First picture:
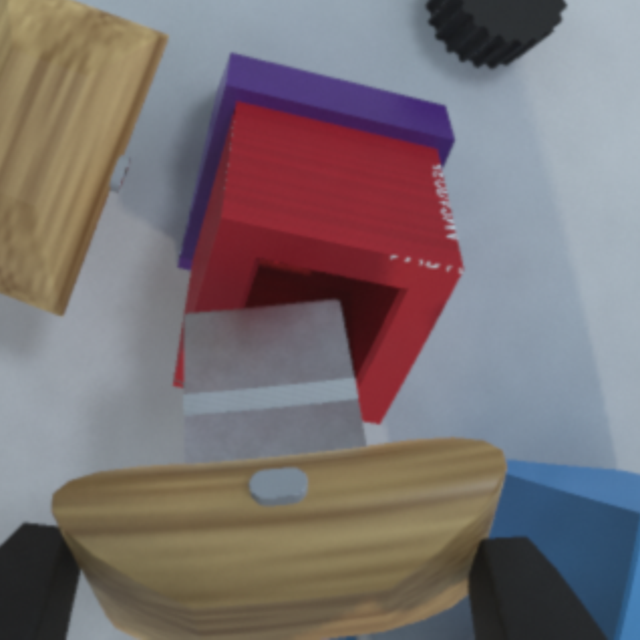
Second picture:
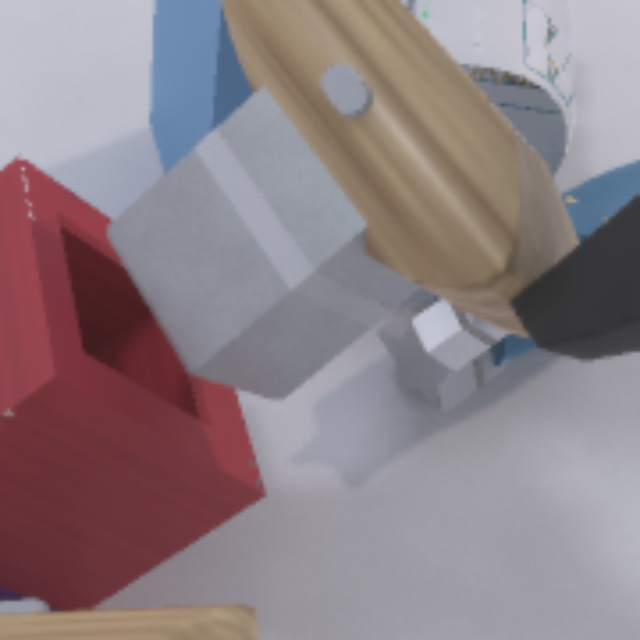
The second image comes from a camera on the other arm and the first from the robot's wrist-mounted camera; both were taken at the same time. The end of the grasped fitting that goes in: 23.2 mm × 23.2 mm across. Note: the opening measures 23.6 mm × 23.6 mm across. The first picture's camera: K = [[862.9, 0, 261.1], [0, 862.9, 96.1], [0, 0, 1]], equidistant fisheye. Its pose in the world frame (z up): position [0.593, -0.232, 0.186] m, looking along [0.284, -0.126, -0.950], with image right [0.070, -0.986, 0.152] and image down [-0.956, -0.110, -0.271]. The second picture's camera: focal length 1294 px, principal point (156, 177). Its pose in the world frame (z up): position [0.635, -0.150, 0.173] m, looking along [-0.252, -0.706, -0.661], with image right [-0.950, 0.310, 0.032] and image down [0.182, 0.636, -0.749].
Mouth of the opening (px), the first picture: (311, 327)
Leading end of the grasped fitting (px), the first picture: (266, 354)
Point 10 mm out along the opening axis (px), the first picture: (311, 371)
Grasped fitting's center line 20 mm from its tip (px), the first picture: (276, 458)
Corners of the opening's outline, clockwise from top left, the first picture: (260, 262), (401, 292), (355, 383), (227, 359)
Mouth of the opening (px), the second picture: (134, 319)
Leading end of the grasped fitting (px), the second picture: (191, 319)
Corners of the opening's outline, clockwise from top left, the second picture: (62, 219), (172, 293), (206, 420), (87, 349)
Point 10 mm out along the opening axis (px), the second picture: (189, 277)
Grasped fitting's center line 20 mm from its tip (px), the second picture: (308, 219)
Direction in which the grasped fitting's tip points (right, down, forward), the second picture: [-0.72, 0.65, 0.24]
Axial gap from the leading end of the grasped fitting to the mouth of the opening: 9.3 mm
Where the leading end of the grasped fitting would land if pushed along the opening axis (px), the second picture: (137, 358)
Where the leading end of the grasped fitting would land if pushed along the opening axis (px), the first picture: (268, 313)
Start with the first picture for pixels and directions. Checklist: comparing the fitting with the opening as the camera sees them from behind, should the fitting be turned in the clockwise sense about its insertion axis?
Yes
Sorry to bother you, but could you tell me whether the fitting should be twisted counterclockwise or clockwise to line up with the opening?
Clockwise
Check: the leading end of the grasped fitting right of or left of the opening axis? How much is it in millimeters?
7.2 mm left
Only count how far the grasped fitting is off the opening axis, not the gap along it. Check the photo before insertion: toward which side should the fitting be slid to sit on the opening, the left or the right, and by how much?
The right, 7.2 mm
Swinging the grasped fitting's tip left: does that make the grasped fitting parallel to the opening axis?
No
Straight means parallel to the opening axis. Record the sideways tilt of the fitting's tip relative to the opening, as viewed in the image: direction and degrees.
Left, 6°
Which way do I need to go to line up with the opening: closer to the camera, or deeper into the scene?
Deeper into the scene.
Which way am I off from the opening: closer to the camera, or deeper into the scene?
Closer to the camera.
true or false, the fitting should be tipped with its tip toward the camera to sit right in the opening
false
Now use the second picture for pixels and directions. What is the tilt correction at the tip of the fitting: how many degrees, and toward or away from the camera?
5° away from the camera
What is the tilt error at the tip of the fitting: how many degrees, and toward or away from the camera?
5° toward the camera
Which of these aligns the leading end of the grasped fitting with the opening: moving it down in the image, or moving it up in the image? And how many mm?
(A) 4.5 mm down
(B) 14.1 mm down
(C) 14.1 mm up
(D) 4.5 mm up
D
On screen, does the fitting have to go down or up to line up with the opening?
Up
